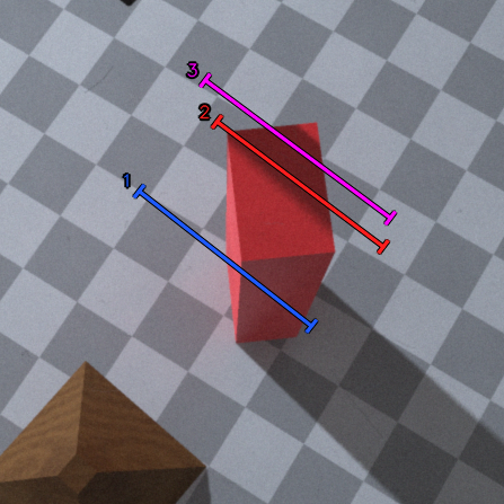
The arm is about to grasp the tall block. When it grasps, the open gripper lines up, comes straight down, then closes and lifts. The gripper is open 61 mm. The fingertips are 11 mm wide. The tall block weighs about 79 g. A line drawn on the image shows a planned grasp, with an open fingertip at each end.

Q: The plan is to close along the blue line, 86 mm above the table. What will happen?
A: A finger catches its edge, and pushes it aside.
